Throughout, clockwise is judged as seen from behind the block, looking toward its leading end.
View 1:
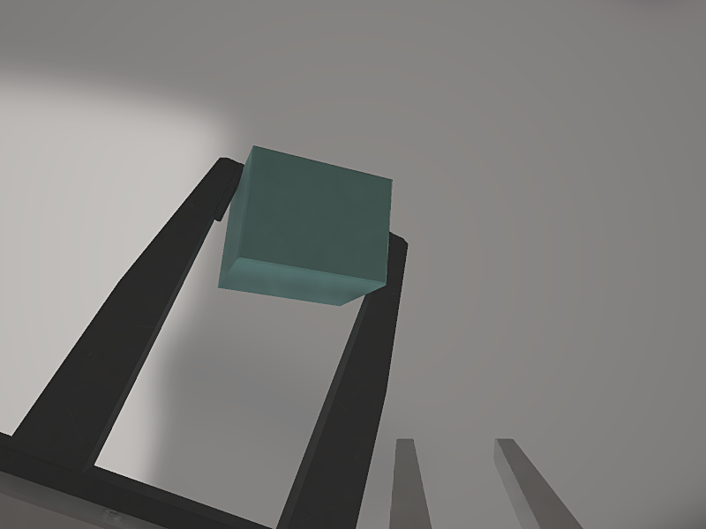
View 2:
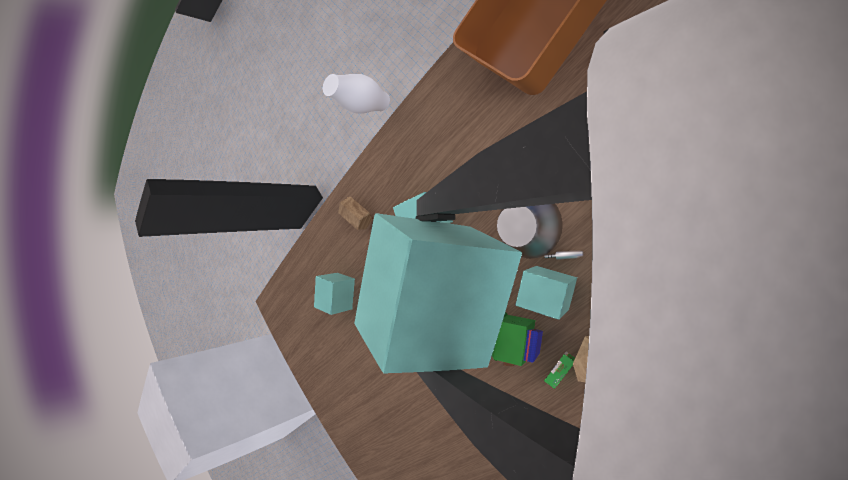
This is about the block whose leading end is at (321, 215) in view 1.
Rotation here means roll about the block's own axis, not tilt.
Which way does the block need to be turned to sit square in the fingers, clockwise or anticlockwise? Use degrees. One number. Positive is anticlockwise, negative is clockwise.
+16
